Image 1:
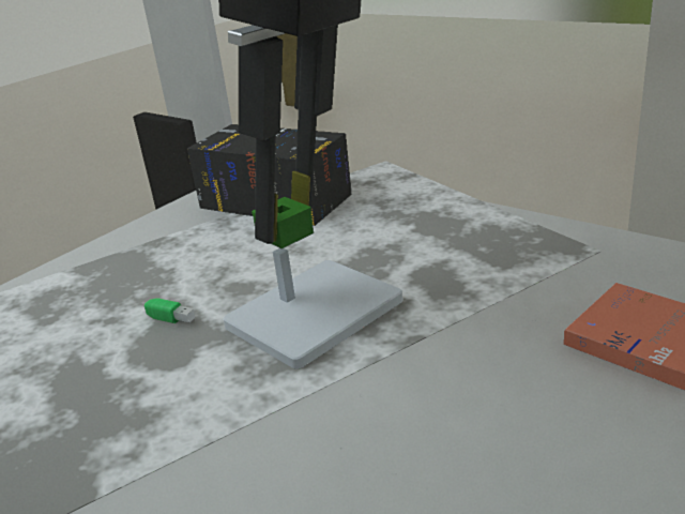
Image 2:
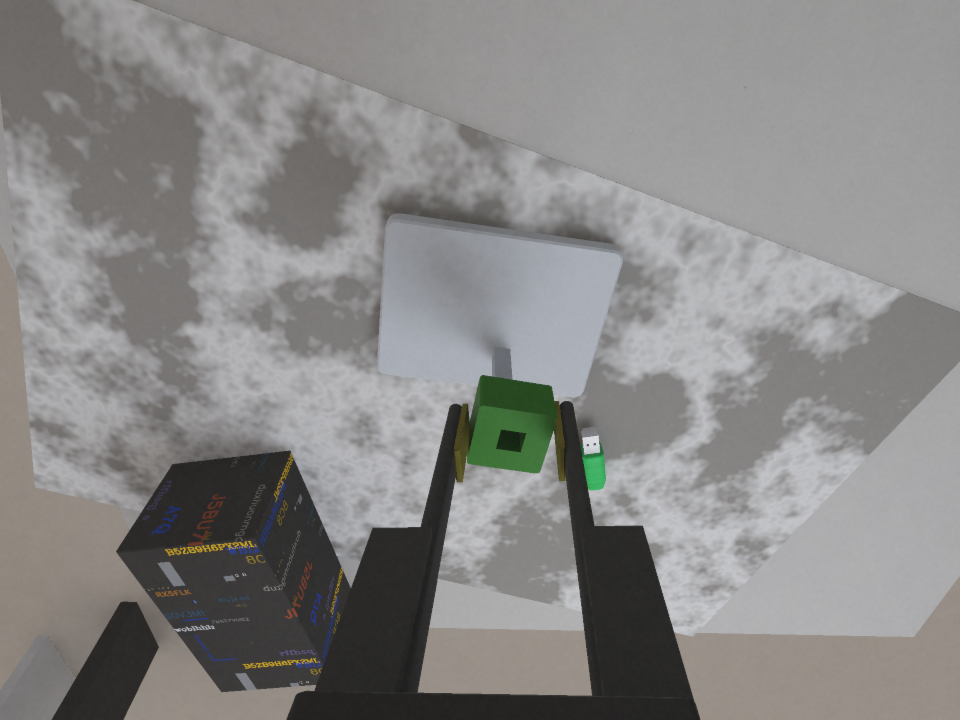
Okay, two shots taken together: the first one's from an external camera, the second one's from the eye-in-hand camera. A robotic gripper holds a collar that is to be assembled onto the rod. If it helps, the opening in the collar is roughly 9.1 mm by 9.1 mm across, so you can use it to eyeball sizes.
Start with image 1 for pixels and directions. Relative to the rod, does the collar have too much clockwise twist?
Yes.
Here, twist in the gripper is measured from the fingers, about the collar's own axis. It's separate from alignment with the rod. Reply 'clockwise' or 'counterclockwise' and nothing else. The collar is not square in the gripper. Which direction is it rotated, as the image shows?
clockwise
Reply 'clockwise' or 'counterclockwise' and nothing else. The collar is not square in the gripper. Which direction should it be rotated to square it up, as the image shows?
counterclockwise
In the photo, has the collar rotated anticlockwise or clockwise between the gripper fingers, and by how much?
It has rotated 14.8° clockwise between the fingers.
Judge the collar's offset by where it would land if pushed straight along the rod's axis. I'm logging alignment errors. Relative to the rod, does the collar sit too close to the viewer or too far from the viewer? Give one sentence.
It sits too close to the viewer.
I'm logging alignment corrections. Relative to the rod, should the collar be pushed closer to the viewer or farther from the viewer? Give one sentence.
It should be pushed farther from the viewer.
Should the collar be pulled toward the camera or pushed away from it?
pushed
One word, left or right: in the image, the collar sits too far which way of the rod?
right
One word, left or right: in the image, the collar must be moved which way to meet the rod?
left
